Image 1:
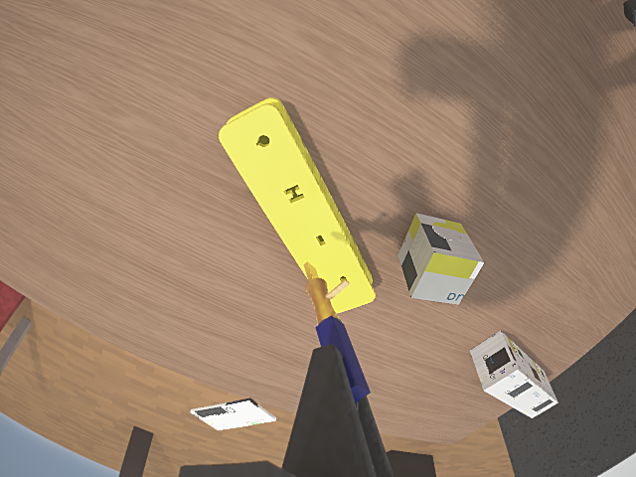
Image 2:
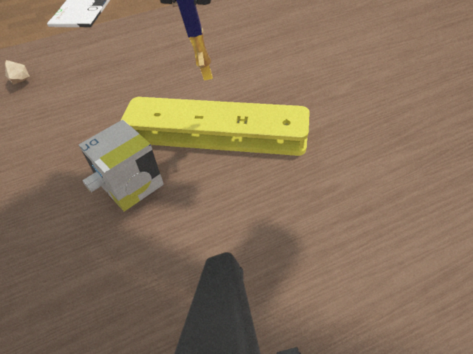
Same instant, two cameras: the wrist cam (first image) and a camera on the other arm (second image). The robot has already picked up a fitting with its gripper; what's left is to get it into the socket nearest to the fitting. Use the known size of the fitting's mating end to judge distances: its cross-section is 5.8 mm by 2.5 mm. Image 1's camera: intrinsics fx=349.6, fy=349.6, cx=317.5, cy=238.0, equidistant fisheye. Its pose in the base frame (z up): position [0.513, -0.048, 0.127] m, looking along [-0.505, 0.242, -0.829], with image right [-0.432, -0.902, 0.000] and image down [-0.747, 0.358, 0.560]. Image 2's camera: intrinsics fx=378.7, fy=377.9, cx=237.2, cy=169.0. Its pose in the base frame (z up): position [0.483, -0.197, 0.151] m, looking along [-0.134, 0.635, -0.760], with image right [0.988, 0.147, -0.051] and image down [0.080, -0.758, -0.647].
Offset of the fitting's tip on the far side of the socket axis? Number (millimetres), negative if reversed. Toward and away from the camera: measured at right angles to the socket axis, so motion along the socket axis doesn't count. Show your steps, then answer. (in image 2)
Image 2: tip at x=208, y=78, socket at x=199, y=117
Image 1: tip at x=309, y=266, socket at x=320, y=240
Let g be the gap along the axis, d the offset away from image 2's camera, and s the offset to the right in image 2
s ≈ 10.0 mm
In image 2 it looks 23.3 mm out along the axis: 0.75 g + 0.66 d - 0.02 s = 23.3
In image 1 it looks -5.2 mm across the axis (right is positive): -0.74 d - 0.67 s = -5.2
Solving: g = 33.1 mm, d = -2.0 mm
=> -2.0
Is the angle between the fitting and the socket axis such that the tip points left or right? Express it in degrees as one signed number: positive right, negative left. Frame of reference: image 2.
6
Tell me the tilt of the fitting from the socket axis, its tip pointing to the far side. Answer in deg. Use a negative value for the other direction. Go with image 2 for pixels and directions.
11
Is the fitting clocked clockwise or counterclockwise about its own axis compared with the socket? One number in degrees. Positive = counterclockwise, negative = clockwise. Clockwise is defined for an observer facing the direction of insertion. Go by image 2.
15
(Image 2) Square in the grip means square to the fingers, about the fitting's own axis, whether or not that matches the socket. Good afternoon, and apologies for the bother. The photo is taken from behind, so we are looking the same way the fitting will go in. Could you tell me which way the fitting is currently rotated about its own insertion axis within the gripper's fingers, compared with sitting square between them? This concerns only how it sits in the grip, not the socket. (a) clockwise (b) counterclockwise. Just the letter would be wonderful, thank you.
b
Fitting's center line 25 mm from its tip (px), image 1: x=322, y=303
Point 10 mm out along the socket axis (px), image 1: x=321, y=251
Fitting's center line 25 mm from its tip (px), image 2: x=199, y=48
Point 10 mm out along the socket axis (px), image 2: x=197, y=106
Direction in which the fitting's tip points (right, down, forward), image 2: [0.13, 0.47, 0.87]
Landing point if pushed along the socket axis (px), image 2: x=213, y=117
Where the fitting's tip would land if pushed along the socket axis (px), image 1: x=310, y=226
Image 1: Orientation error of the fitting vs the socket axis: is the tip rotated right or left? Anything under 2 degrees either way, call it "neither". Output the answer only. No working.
Left
